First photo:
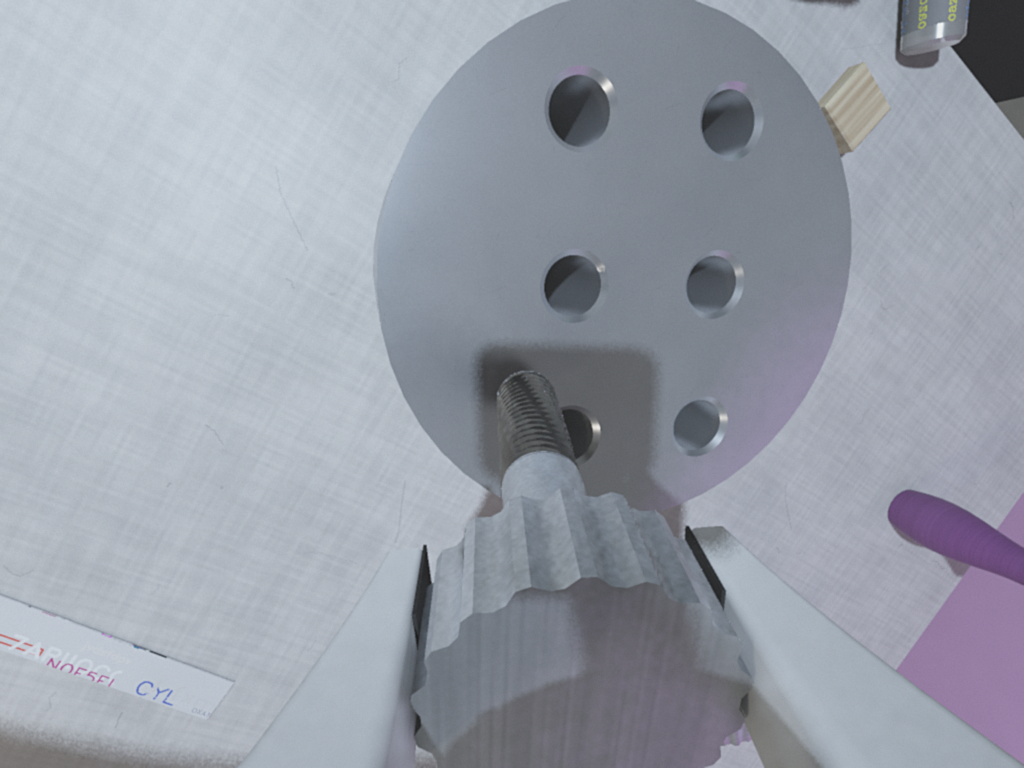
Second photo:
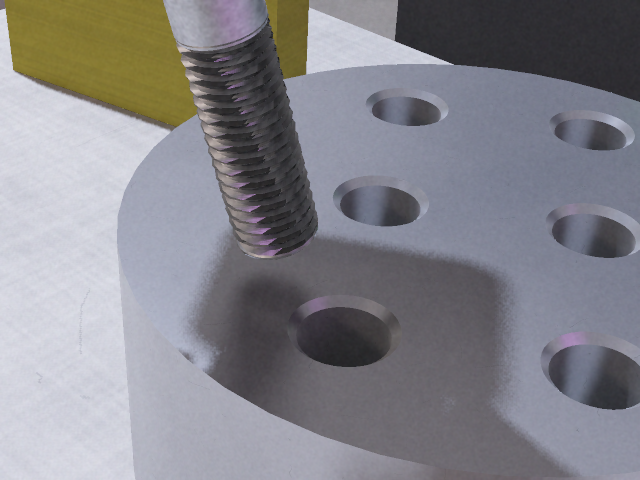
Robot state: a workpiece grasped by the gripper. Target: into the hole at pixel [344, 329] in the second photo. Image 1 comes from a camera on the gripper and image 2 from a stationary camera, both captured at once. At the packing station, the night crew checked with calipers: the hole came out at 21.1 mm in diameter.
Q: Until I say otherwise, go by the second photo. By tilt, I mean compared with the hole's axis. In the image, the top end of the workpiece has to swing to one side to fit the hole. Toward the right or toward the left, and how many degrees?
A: Toward the right, 13°
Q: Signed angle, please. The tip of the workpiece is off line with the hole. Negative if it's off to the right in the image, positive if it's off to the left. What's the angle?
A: -13°
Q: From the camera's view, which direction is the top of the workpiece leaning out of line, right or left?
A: Left
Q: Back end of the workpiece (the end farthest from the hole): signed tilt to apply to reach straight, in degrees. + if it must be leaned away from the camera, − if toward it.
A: 5°
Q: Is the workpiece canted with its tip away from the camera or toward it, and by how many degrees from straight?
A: Tip away from the camera, 5°
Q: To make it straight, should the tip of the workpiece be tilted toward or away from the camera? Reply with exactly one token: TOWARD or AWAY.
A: TOWARD
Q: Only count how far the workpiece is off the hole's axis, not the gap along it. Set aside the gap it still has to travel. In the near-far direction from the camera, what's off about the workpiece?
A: It's too far from the camera.
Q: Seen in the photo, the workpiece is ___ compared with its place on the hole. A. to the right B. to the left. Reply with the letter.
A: B
